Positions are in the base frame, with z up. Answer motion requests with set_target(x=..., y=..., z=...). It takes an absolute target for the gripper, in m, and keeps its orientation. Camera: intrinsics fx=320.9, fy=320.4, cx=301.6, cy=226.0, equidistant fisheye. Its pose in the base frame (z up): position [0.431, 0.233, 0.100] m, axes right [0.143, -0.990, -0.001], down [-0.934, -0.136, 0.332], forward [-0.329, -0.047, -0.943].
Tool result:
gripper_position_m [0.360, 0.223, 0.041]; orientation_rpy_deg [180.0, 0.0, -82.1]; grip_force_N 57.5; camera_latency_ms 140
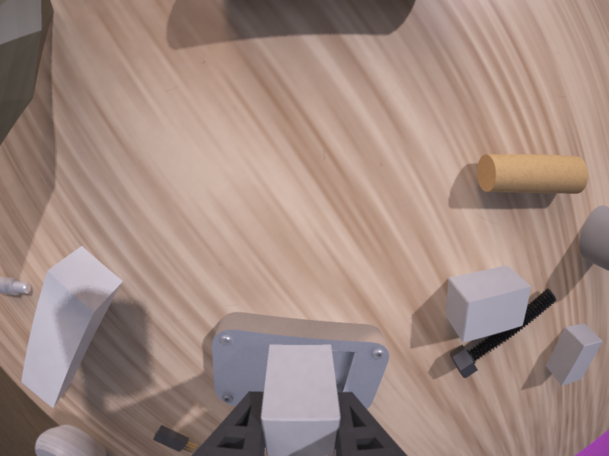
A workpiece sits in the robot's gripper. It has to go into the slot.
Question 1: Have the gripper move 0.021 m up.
set_target(x=0.360, y=0.223, z=0.062)
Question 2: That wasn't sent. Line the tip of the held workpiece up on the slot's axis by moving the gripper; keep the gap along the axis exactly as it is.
set_target(x=0.341, y=0.213, z=0.041)
